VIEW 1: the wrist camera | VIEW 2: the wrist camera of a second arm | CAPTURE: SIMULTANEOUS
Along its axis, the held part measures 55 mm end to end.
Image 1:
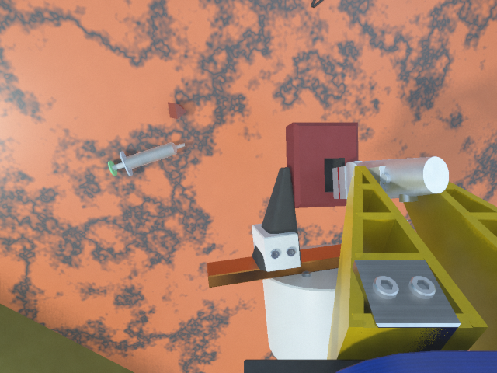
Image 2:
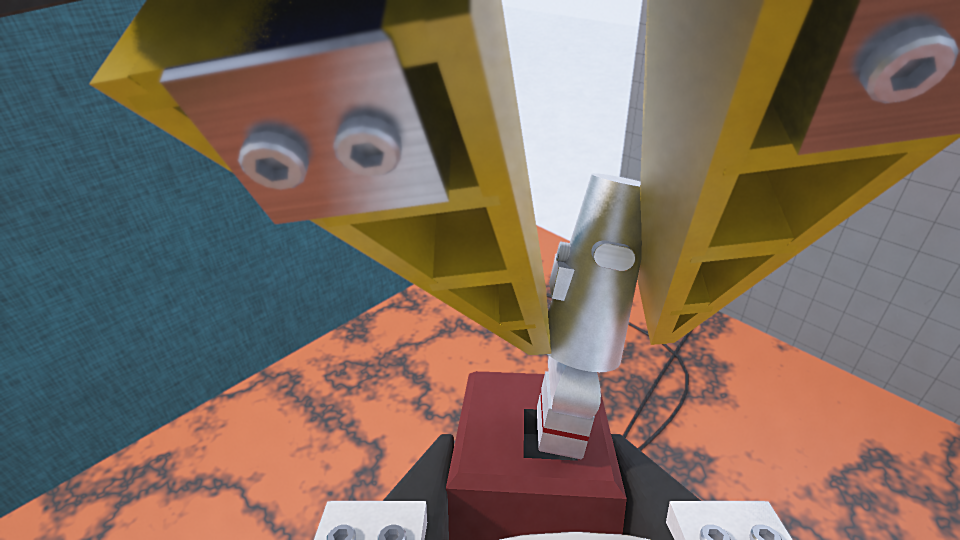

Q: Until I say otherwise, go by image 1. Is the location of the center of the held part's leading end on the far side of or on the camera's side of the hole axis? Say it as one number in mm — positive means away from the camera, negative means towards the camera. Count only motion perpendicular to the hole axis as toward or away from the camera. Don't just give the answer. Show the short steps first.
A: Image 1: tip at (340, 183), hole at (334, 175)
Image 2: tip at (557, 434), hole at (548, 432)
Let g be the gap along the axis, d the offset away from image 1's camera, and s the offset downward in image 1
s ≈ 4.3 mm
In image 1 it looks 2.6 mm out along the axis: 0.41 g + 0.91 d - 0.03 s = 2.6
In image 2 it looks -0.1 mm out along the axis: 0.8 g + 0.04 d - 0.59 s = -0.1
Solving: g = 3.0 mm, d = 1.7 mm
Answer: 1.7
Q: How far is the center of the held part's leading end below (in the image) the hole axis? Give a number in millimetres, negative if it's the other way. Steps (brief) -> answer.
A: Tip at (340, 183), hole at (334, 175)
Gap along the axis ≈ 3.0 mm
Pushed straight in, it lands at (337, 183)
Its miss has a component of 8.4 px down in the image
Scale that way ≈ 1.93 px/mm
Offset = 8.4 / 1.93 = 4.4 mm
Answer: 4.4
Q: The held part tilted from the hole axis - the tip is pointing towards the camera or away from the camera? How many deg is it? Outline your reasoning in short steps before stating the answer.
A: Tip at (340, 183)
50 mm back along its center line: (423, 176)
If it were straight, that would be at (403, 184)
The difference has a component of 21.9 px away from the camera
At about 2.55 px/mm, that's 21.9 / 2.55 = 8.6 mm
Its back end leans asin(8.6 / 50) = 10° that way, so its tip points towards the camera
Answer: towards, 10°
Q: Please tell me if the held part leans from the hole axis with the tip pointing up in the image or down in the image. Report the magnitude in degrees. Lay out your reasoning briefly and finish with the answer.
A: Tip at (340, 183)
50 mm back along its center line: (423, 176)
If it were straight, that would be at (403, 184)
The difference has a component of 7.8 px up in the image
At about 2.81 px/mm, that's 7.8 / 2.81 = 2.8 mm
Its back end leans asin(2.8 / 50) = 3° that way, so its tip points down in the image
Answer: down, 3°
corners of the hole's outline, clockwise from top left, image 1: (324, 158), (344, 157), (345, 191), (324, 192)
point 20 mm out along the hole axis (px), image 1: (353, 174)
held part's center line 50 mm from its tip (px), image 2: (616, 207)
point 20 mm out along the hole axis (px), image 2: (553, 353)
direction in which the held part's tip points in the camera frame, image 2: [-0.18, 0.94, 0.29]
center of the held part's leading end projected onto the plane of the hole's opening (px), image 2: (557, 445)
